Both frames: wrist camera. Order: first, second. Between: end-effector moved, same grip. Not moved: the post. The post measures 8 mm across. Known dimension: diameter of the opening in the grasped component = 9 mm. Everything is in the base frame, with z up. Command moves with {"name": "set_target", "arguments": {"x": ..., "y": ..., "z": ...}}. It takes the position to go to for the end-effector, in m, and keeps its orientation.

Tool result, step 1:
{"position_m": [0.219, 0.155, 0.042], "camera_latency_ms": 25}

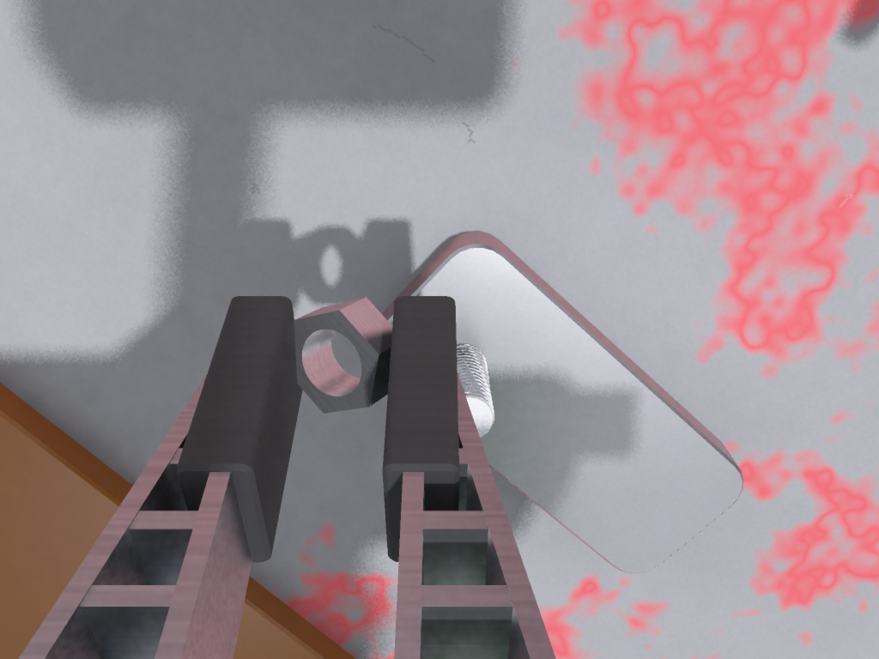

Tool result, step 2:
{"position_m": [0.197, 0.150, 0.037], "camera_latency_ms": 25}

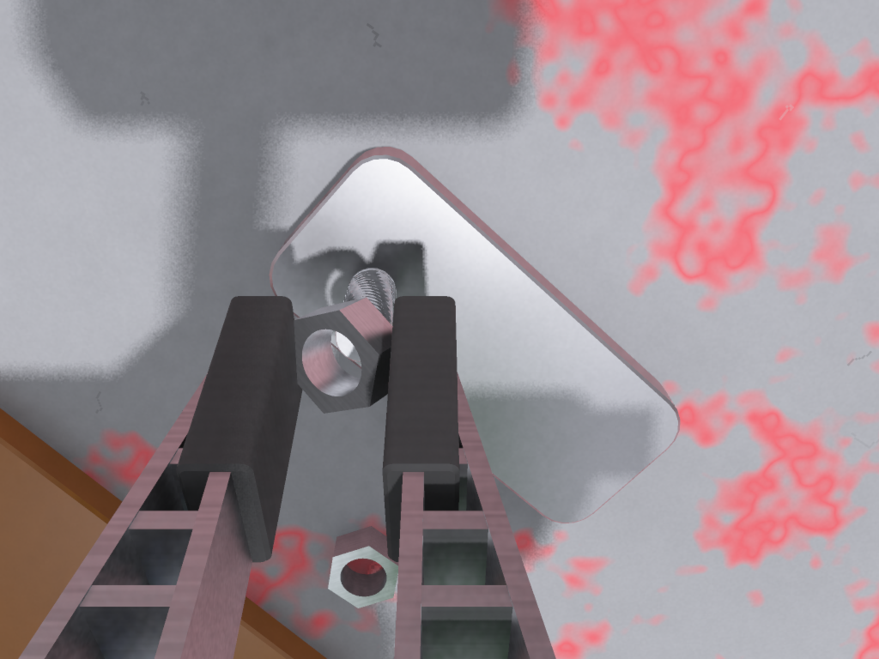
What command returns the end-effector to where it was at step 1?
{"name": "set_target", "arguments": {"x": 0.219, "y": 0.155, "z": 0.042}}
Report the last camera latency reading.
25 ms
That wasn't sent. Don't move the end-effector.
{"name": "set_target", "arguments": {"x": 0.197, "y": 0.150, "z": 0.037}}
